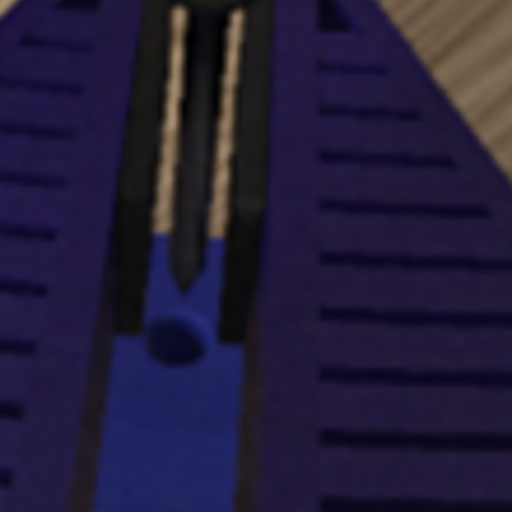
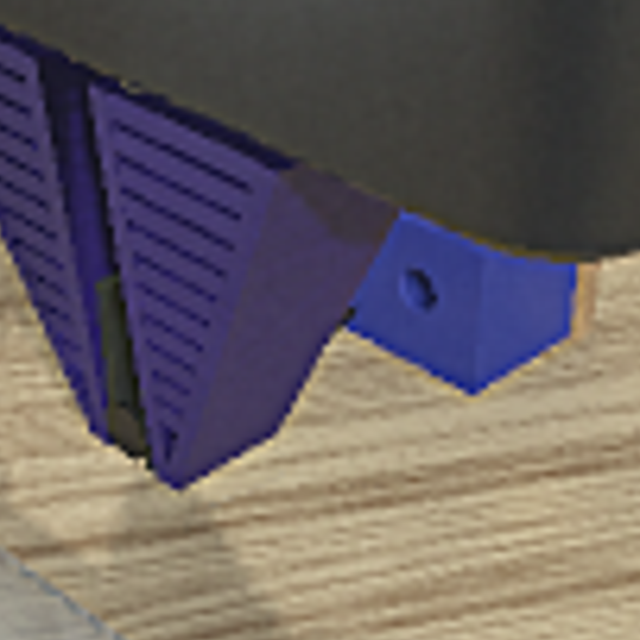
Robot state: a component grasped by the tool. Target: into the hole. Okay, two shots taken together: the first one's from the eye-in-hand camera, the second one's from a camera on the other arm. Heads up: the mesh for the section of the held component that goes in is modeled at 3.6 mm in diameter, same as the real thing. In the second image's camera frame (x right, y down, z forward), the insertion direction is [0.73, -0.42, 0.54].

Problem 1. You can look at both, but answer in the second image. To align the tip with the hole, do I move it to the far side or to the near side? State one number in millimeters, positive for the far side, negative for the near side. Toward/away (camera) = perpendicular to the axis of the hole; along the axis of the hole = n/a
+1.6
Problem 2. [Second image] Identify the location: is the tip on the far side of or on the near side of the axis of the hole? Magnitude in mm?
near side, 1.6 mm
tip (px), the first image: [183, 293]
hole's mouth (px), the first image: [178, 338]
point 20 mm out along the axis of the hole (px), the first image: [186, 224]
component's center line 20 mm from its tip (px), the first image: [195, 163]
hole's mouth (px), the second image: [417, 290]
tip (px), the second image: [358, 307]
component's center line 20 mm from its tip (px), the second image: [254, 362]
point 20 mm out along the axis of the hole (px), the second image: [321, 344]
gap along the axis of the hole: 12.3 mm
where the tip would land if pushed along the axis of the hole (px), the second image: [416, 275]
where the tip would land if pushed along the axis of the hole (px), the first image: [178, 359]
